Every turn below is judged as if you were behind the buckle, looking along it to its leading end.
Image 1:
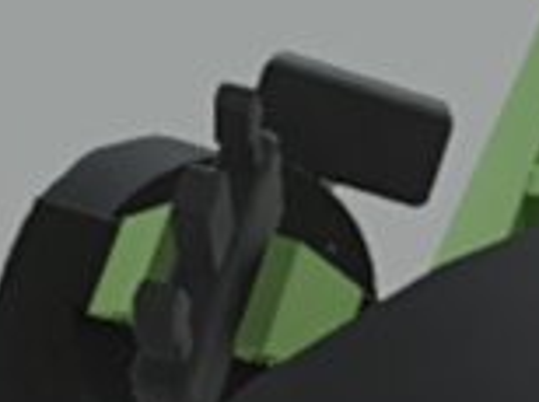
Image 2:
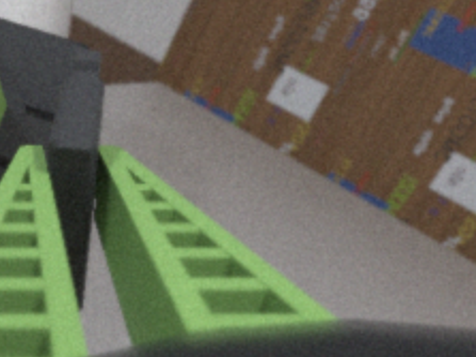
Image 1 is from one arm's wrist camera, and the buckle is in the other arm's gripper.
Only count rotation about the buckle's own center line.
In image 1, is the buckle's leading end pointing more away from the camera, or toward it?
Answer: toward
